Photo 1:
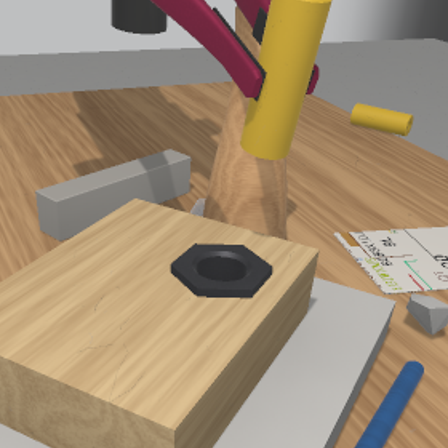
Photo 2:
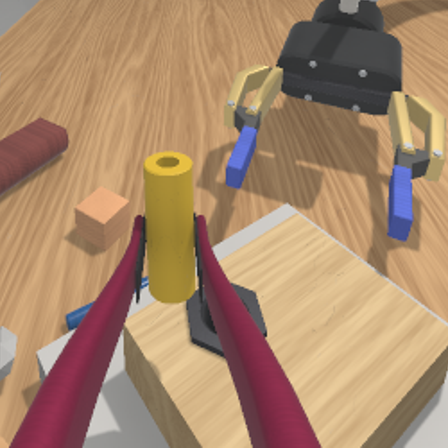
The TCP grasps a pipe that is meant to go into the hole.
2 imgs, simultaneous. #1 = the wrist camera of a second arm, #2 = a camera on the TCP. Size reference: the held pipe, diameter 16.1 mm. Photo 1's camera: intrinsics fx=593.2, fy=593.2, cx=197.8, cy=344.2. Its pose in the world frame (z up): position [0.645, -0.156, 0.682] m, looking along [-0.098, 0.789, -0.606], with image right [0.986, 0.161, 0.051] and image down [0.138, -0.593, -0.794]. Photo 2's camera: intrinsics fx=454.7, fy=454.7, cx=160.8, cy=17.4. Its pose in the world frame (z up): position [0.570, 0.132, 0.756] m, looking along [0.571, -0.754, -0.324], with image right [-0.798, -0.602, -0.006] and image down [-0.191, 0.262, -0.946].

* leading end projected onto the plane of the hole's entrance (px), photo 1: (254, 234)
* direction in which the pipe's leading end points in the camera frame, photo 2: [0.04, 0.99, 0.16]
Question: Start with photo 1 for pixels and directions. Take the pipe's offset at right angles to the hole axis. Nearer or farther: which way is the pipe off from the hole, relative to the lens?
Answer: Farther
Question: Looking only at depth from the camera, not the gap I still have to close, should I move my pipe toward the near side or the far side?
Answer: Toward the near side.
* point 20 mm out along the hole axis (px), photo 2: (227, 274)
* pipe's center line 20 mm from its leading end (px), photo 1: (280, 84)
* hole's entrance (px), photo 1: (222, 265)
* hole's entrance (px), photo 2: (225, 313)
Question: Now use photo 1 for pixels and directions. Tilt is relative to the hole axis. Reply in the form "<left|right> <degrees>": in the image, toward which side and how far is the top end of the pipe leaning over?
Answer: right 7
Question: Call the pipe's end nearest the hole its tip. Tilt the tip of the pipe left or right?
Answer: Right
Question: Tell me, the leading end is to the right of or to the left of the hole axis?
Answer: right
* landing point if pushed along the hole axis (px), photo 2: (171, 350)
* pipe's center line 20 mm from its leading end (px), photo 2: (170, 232)
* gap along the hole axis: 31.3 mm
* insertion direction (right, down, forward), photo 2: [0.01, 0.95, 0.32]
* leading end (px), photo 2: (172, 285)
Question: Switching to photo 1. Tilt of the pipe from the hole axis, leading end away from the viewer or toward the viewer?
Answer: away
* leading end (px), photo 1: (264, 147)
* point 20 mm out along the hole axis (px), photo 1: (226, 207)
